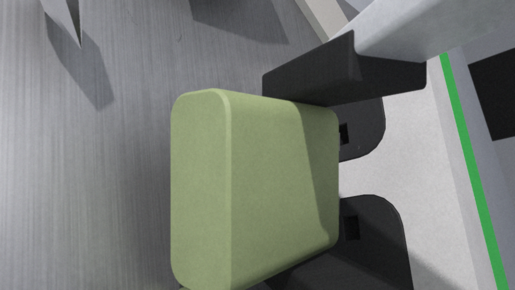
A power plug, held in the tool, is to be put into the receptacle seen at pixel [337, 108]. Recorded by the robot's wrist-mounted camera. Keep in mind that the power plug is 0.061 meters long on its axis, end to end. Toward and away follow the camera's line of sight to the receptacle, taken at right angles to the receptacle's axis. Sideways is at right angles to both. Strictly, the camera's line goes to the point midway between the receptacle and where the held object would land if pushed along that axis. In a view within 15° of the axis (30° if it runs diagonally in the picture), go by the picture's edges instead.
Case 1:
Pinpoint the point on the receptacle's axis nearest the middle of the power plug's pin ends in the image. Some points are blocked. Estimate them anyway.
(332, 105)
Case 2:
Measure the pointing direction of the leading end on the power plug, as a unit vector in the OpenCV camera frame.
[0.66, 0.00, 0.75]
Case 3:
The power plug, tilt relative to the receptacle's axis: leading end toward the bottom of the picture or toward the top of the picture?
up
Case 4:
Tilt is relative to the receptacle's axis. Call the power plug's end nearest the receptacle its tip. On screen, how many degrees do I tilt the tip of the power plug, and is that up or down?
11°, down
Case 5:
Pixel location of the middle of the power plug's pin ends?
(335, 173)
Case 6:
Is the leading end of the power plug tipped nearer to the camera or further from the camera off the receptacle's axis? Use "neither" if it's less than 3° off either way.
further
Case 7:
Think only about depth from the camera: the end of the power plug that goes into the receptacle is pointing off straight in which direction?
Away from the camera
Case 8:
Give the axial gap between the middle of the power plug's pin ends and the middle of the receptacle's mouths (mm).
4
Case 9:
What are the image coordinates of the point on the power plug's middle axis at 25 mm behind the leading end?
(294, 178)
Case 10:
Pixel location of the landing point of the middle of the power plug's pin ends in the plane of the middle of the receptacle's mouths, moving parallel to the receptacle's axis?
(341, 175)
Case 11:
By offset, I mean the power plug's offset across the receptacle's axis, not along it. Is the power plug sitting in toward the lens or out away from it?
in
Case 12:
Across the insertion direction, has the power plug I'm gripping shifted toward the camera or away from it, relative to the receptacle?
It has shifted toward the camera.
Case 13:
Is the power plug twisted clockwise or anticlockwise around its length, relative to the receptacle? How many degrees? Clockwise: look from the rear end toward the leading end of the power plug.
15° clockwise
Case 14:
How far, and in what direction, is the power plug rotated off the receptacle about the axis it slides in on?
15 degrees clockwise
